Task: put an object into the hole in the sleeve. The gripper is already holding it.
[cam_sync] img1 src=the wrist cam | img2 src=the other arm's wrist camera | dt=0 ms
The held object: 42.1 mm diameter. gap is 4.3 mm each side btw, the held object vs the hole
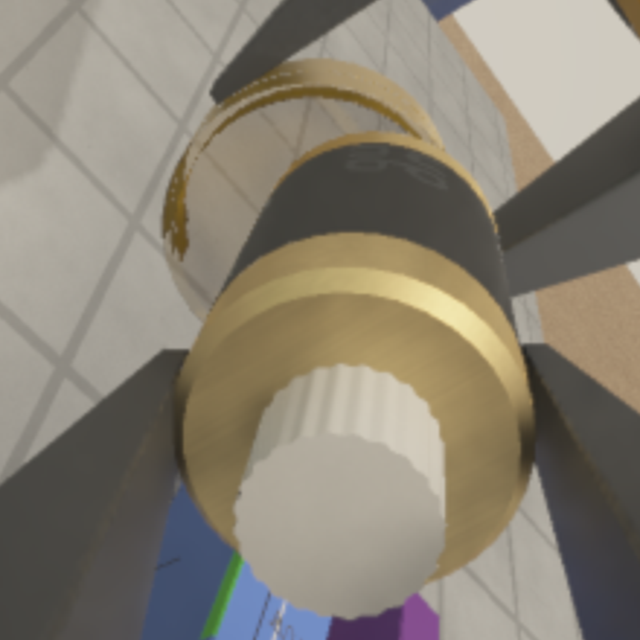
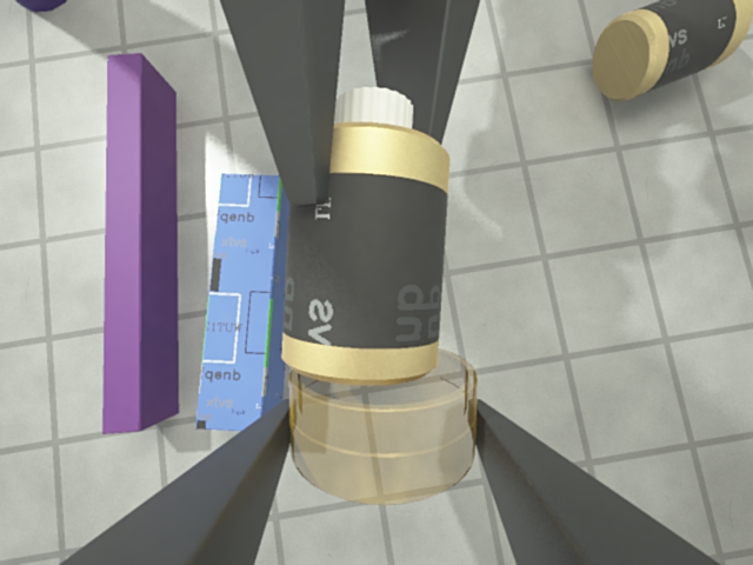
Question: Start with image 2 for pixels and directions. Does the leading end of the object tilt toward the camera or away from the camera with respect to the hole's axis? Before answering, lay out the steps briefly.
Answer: Leading end at [360, 362]
50 mm back along its center line: [370, 181]
If it were straight, that would be at [359, 177]
The difference has a component of 2.9 px away from the camera
At about 0.71 px/mm, that's 2.9 / 0.71 = 4.1 mm
Its tail end leans asin(4.1 / 50) = 5° that way, so its leading end points toward the camera
Final answer: toward
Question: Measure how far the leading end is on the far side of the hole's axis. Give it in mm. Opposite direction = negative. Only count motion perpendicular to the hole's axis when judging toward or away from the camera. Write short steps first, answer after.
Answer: Image 2: leading end at [360, 362], hole at [382, 366]
Image 1: leading end at [378, 241], hole at [314, 231]
Let g be the gap along the axis, d the offset away from image 2's camera, and s the offset to the right in image 2
s ≈ -6.6 mm
In image 2 it looks 0.9 mm out along the axis: 0.94 g + 0.34 d + 0.01 s = 0.9
In image 1 it looks 11.5 mm across the axis (right is positive): -0.77 d - 0.63 s = 11.5
Solving: g = 4.5 mm, d = -9.5 mm
Final answer: -9.5
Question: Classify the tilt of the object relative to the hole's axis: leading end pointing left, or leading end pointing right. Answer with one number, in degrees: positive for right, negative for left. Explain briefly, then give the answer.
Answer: Leading end at [360, 362]
50 mm back along its center line: [370, 181]
If it were straight, that would be at [359, 177]
The difference has a component of 10.8 px right
At about 3.74 px/mm, that's 10.8 / 3.74 = 2.9 mm
Its tail end leans asin(2.9 / 50) = 3° that way, so its leading end points left
Final answer: -3
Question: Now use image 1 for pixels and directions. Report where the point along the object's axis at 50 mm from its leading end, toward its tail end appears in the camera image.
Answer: [355, 408]
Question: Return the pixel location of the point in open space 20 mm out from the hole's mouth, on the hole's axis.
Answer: [310, 281]
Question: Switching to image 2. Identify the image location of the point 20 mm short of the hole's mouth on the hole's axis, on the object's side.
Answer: [382, 301]
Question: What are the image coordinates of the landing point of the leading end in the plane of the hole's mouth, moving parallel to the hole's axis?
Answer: [360, 378]
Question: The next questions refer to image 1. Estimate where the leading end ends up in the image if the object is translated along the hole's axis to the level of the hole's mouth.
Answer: [377, 231]
